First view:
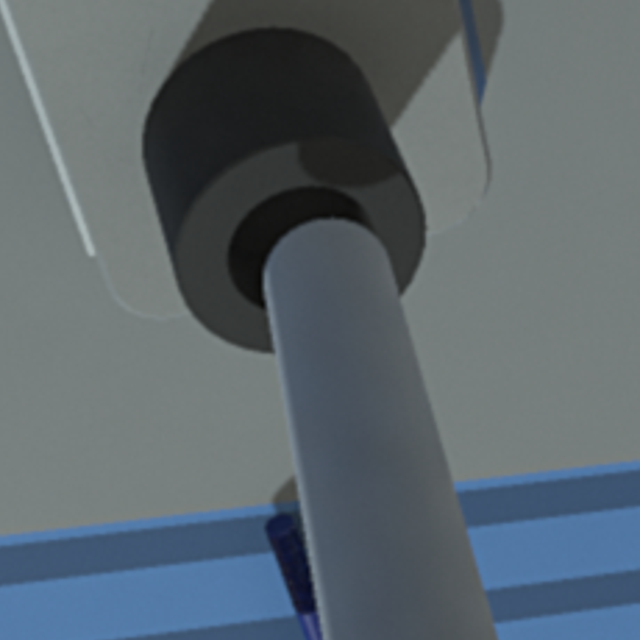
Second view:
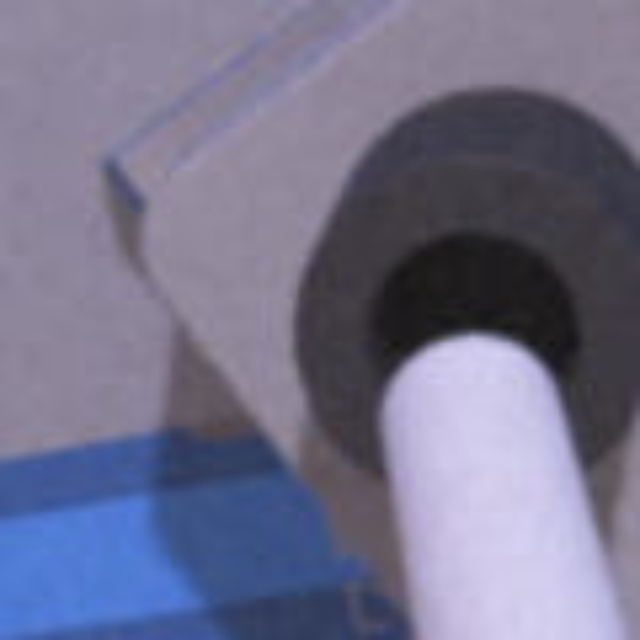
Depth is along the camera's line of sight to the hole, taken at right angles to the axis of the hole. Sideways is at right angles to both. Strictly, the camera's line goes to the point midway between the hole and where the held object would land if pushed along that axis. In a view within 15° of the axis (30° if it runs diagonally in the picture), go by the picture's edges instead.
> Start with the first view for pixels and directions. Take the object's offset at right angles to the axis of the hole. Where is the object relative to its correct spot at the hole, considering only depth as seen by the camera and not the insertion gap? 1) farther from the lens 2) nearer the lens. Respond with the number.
2
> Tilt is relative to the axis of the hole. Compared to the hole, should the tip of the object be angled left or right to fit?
Left.
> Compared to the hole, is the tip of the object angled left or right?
Right.
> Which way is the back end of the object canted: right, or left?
It's canted left.
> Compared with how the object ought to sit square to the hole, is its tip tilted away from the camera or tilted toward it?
Away from the camera
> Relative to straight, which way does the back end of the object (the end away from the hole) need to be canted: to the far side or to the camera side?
Far side
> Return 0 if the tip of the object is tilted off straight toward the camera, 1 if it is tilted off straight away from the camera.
1
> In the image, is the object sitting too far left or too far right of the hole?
Right
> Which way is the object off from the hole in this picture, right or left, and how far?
Right, 2 mm
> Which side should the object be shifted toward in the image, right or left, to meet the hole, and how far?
Left, 2 mm
